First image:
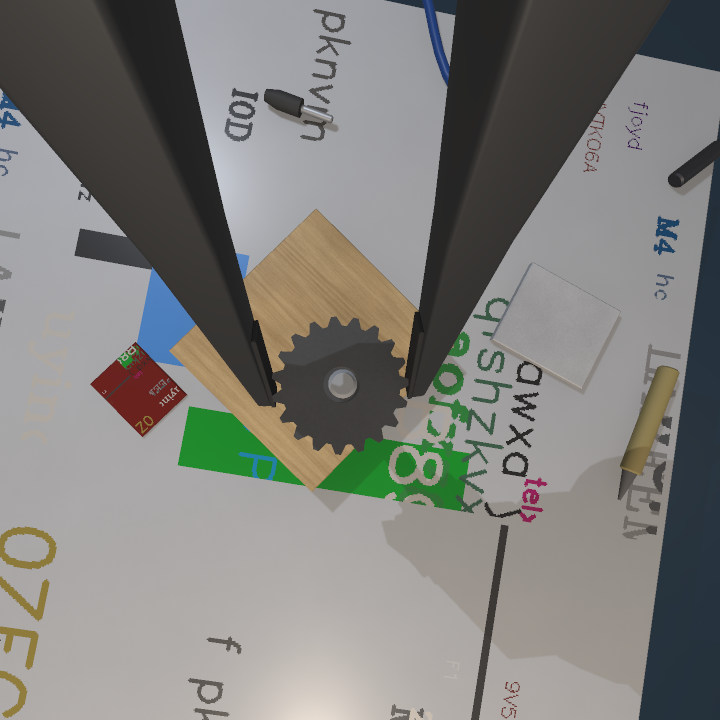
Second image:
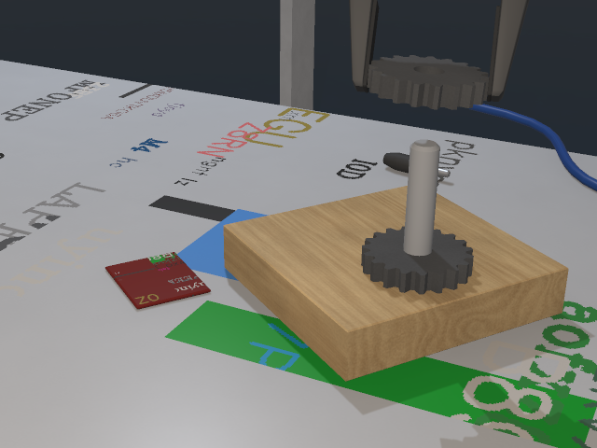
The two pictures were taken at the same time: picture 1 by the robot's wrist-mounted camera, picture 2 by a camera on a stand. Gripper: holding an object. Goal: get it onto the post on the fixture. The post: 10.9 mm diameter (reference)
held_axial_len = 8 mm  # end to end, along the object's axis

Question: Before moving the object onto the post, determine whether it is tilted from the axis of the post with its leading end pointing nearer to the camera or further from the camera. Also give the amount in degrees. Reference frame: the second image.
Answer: 1 degree nearer
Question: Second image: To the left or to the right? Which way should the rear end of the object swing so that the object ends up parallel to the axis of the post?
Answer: left
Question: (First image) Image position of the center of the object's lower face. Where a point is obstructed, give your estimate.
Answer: (340, 385)
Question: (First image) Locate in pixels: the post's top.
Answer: (342, 383)
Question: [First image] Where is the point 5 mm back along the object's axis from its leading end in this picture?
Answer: (341, 384)
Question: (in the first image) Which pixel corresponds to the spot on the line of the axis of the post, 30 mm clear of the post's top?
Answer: (343, 385)
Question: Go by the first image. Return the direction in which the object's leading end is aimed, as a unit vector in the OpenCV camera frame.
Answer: [-0.10, 0.07, 0.99]
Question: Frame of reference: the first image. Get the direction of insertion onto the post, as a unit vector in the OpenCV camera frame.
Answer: [-0.05, 0.04, 1.00]
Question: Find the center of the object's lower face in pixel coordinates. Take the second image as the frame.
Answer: (426, 91)
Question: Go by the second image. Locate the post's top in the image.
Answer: (425, 143)
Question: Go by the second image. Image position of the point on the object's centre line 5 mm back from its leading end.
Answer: (428, 78)
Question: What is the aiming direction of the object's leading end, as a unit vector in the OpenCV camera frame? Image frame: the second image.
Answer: [-0.07, 0.91, 0.40]
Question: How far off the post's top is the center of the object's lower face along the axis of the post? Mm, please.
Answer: 19 mm
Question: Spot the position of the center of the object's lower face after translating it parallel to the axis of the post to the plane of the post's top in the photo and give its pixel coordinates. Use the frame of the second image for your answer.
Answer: (422, 143)
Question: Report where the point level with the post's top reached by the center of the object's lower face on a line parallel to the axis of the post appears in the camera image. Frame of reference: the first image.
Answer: (340, 384)
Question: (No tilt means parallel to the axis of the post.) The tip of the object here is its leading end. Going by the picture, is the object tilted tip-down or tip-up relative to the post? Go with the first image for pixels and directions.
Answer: tip-down
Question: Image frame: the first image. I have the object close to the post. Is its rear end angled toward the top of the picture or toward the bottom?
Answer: Top
